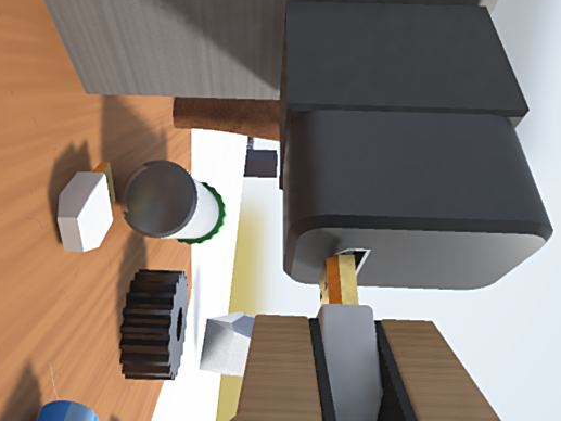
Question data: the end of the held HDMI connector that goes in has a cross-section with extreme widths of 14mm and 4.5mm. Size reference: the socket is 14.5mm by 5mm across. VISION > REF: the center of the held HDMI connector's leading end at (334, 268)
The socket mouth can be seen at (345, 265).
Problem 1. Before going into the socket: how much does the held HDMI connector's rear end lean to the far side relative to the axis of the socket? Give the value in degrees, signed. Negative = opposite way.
0.0
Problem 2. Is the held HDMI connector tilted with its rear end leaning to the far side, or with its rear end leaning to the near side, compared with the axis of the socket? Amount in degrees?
0.0°
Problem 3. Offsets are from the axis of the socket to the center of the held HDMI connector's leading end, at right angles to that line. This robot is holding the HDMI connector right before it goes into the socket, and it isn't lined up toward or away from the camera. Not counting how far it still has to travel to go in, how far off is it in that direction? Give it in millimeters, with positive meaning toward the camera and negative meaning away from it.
+3 mm
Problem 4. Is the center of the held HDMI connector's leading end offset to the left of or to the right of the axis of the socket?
Left
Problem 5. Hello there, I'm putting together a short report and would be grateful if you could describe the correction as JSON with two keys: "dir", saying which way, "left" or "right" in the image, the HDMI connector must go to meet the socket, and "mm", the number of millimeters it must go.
{"dir": "right", "mm": 2}
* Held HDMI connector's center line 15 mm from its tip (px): (340, 355)
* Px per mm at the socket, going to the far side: 1.9
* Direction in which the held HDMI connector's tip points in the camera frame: [0.03, -0.82, 0.57]
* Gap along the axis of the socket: 2 mm
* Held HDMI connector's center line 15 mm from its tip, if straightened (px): (340, 355)
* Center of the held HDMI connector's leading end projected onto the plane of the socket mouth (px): (333, 260)
